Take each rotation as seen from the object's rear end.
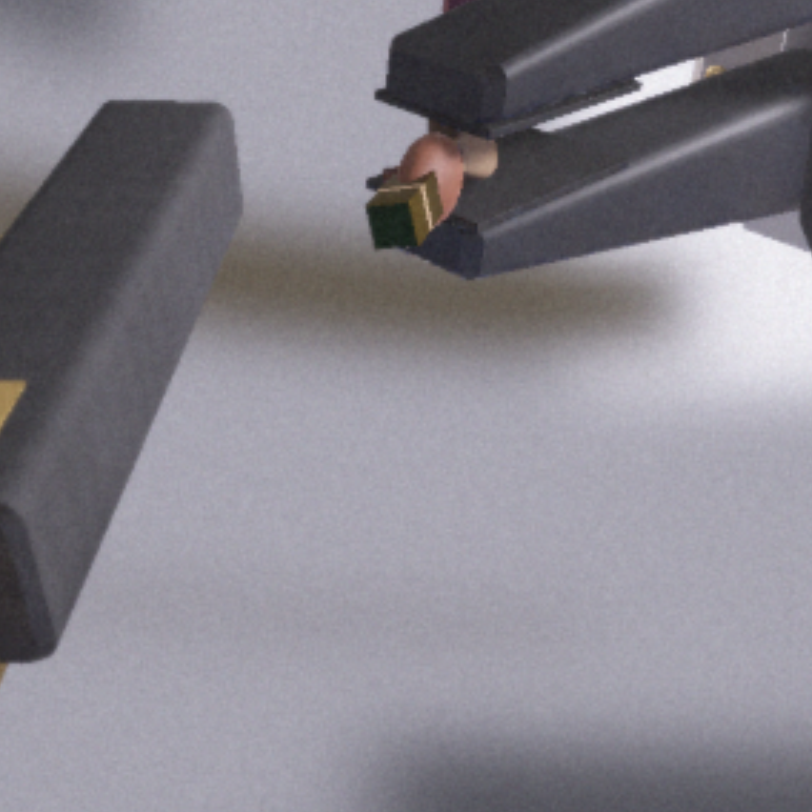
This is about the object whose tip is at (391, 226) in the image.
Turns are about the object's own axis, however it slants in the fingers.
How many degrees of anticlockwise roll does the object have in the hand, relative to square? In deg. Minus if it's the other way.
-19
